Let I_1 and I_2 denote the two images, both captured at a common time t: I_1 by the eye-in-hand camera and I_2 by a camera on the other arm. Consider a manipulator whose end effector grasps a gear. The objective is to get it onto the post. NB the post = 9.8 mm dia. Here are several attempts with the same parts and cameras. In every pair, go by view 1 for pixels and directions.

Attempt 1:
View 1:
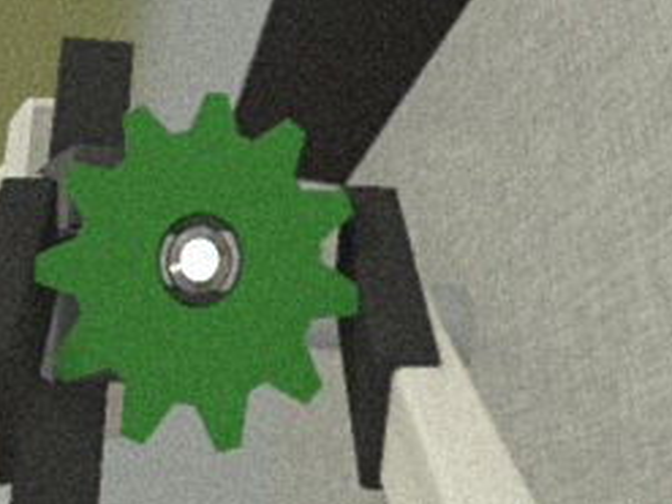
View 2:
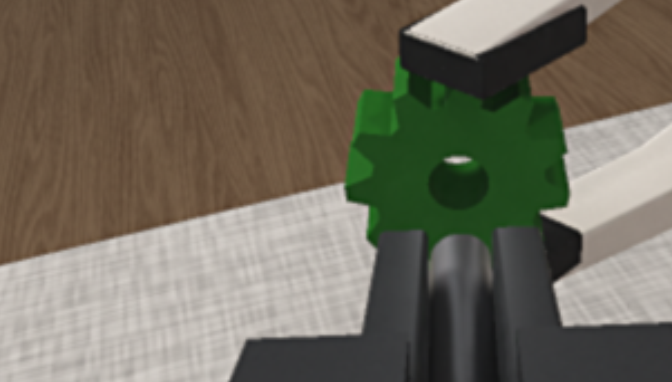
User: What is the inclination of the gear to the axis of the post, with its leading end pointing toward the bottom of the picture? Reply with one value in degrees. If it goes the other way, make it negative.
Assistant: 0
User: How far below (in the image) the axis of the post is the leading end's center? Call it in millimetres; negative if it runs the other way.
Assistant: 0
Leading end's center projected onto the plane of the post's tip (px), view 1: x=199, y=259

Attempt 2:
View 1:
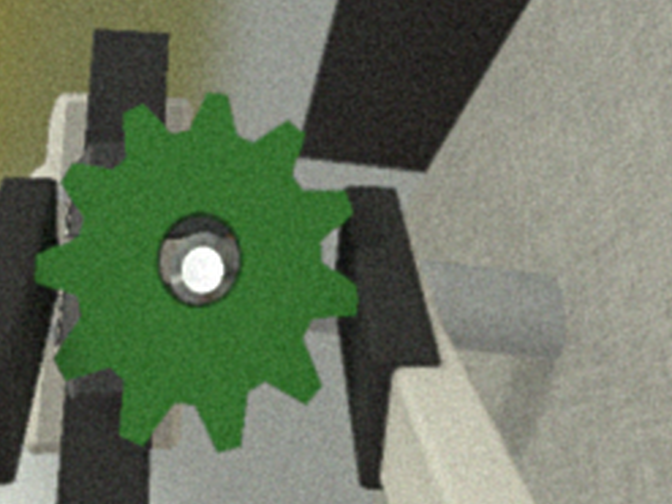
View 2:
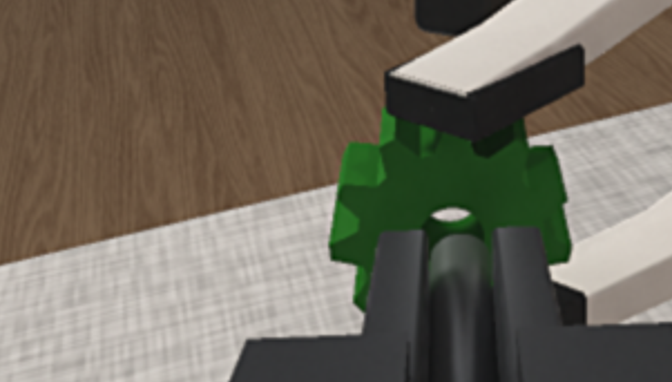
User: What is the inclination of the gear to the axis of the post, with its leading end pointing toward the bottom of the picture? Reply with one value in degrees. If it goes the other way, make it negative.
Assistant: 1
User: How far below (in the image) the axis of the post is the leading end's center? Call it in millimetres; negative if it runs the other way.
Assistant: -1
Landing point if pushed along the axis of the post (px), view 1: x=202, y=259

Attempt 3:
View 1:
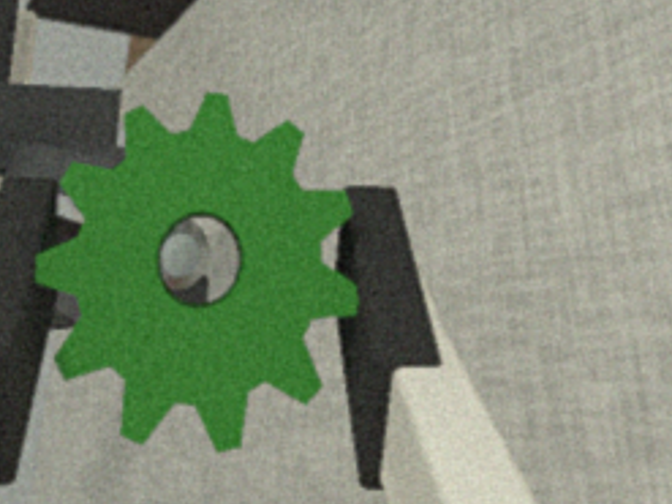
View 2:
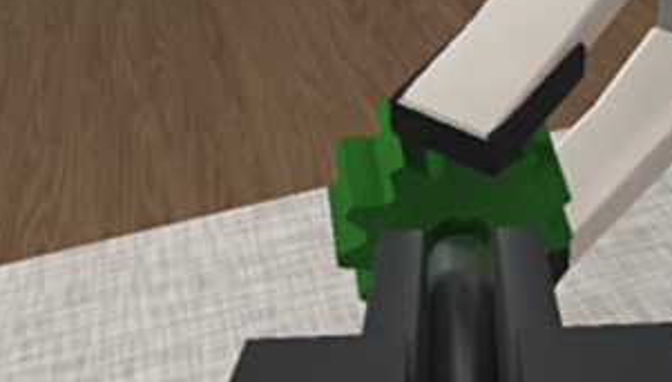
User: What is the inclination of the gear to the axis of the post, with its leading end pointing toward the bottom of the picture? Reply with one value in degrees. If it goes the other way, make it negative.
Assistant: 9
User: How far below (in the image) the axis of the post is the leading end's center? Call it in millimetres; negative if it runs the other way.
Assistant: 0
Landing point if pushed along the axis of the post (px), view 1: x=190, y=252
